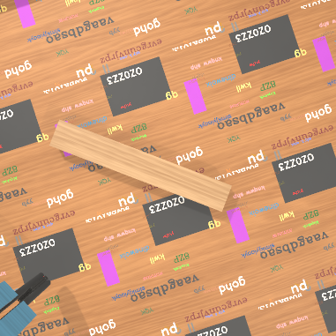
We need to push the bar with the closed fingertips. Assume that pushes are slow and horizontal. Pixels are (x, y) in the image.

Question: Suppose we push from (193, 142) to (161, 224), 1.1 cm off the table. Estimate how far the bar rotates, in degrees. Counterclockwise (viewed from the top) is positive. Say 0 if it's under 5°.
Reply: -38

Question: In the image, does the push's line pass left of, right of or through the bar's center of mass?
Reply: Right of it

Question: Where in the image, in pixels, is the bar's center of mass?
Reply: (141, 165)
